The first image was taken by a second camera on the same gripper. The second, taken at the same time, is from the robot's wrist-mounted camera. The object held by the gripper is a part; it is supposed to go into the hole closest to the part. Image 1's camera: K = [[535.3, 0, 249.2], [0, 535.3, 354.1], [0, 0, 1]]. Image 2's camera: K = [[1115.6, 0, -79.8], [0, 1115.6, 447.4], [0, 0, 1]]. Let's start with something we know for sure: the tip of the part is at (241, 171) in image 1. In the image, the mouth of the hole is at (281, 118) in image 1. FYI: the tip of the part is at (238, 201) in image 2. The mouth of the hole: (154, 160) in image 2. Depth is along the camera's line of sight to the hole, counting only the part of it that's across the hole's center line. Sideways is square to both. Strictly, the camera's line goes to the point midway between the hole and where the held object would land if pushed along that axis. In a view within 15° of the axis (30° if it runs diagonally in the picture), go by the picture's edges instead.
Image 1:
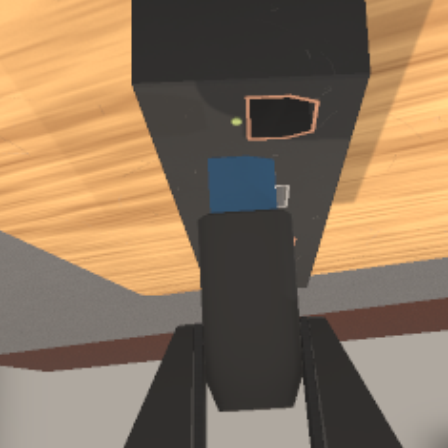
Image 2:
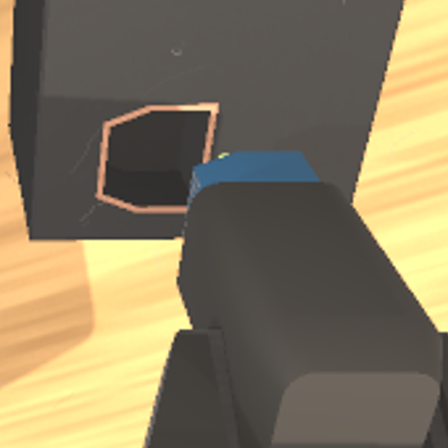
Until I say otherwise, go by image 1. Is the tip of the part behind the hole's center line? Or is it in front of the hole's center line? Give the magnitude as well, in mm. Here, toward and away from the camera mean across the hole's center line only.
In front, 0.5 mm
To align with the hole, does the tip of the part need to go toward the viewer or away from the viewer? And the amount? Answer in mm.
Away, 0.5 mm
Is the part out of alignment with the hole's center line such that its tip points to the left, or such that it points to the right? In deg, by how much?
Left, 1 degree
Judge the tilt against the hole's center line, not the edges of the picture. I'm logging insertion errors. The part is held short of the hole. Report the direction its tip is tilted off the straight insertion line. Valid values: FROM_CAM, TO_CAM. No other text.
TO_CAM
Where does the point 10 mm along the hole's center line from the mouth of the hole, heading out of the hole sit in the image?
(283, 164)
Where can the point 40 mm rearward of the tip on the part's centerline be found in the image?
(253, 370)
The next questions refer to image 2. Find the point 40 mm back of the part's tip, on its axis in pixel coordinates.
(328, 382)
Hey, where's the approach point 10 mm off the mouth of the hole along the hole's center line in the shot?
(168, 195)
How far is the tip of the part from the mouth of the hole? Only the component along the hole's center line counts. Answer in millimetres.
11.4 mm
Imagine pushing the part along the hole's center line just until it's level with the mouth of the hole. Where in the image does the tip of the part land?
(218, 161)
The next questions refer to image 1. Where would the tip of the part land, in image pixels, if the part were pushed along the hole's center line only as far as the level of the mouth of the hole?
(240, 119)
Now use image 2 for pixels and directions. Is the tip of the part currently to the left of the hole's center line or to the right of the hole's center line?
Right
